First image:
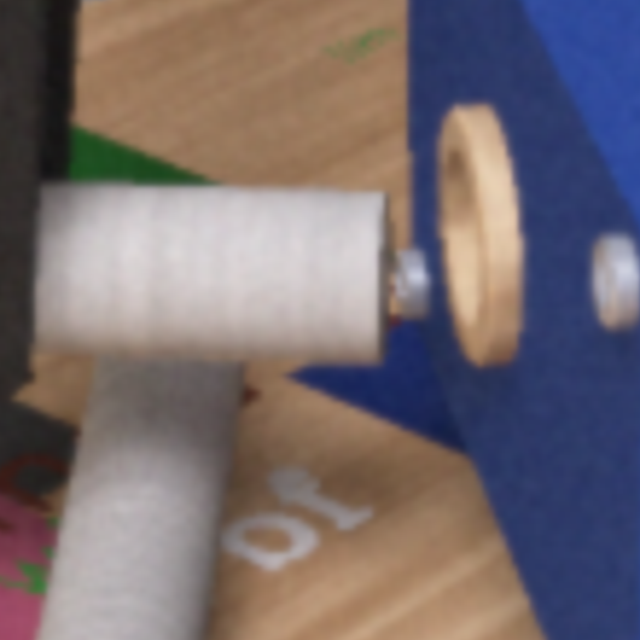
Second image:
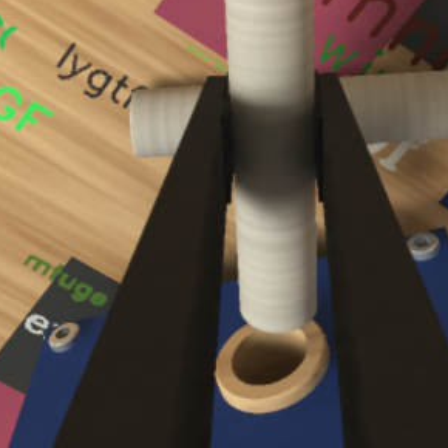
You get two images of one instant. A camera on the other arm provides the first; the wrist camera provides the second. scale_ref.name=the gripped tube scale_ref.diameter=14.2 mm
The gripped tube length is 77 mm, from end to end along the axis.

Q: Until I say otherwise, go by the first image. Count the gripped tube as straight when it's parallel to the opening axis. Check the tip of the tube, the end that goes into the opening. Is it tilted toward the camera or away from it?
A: Toward the camera
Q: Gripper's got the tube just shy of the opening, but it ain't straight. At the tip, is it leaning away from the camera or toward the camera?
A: Toward
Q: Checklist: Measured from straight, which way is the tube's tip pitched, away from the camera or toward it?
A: The tip is pitched 13.5° toward the camera.
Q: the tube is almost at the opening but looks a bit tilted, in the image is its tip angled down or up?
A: its tip is angled down.
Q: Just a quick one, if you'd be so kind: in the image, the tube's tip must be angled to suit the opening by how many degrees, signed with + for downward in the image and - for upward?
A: -7.1°
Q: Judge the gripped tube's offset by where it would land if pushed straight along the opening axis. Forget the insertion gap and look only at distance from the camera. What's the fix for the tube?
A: Move it toward the camera.
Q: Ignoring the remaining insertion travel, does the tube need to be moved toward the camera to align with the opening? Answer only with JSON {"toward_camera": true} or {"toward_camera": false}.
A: {"toward_camera": true}
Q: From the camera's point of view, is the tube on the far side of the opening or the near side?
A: The far side
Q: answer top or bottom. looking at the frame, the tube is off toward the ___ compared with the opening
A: bottom
